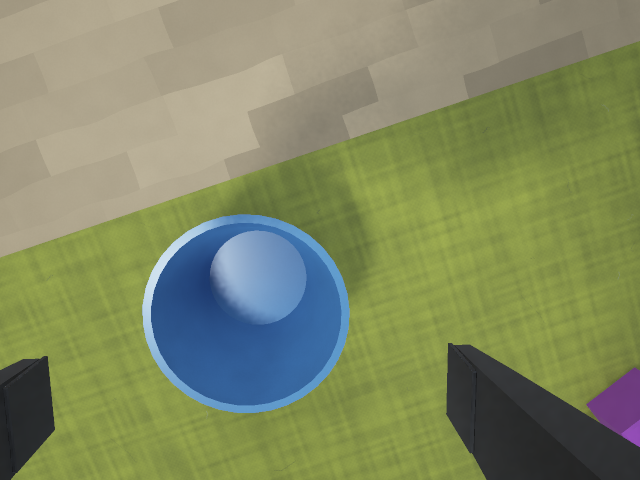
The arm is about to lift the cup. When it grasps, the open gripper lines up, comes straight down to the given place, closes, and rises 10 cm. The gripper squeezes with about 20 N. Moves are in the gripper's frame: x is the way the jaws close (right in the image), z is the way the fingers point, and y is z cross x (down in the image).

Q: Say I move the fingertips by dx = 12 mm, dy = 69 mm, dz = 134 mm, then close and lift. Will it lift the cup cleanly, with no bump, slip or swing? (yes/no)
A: no

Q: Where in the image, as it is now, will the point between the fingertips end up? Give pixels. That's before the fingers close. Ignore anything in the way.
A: (302, 398)

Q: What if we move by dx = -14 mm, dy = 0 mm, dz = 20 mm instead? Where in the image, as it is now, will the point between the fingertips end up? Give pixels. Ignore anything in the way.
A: (205, 355)

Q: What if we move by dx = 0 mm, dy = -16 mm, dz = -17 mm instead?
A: (243, 345)

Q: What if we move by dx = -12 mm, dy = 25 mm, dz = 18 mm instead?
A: (216, 445)
